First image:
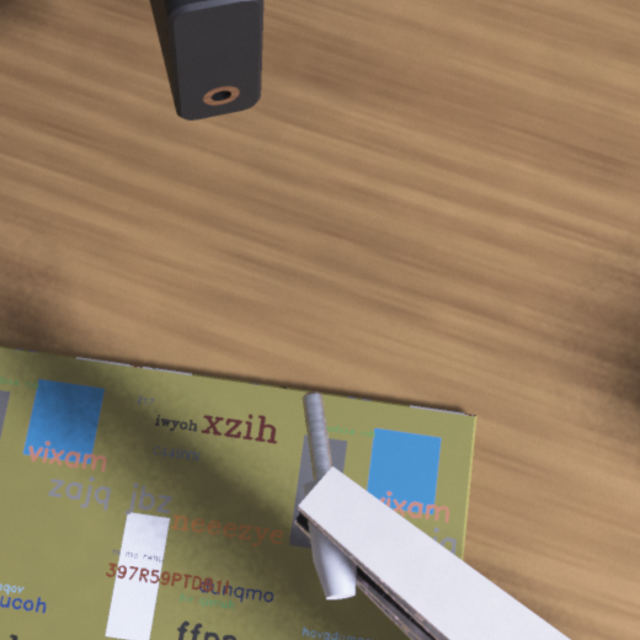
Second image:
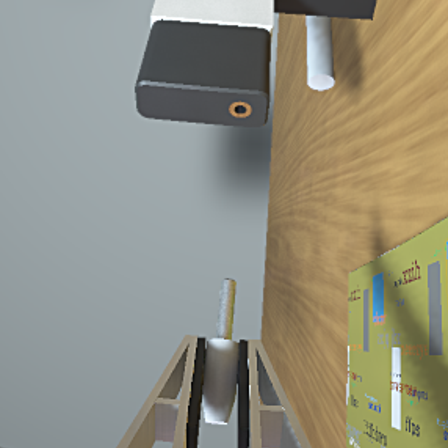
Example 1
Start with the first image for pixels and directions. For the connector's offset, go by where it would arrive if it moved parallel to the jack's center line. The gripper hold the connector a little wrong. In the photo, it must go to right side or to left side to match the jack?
Left side
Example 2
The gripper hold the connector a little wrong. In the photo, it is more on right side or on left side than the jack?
Right side
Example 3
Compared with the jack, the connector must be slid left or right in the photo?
Left
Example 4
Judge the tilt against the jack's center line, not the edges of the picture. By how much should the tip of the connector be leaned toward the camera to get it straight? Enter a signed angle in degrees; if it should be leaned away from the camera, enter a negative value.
2°
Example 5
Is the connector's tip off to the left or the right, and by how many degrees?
The right, 6°
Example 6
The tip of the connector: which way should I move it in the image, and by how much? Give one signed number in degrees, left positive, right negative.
6°
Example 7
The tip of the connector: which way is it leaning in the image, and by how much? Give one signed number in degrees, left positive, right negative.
-6°
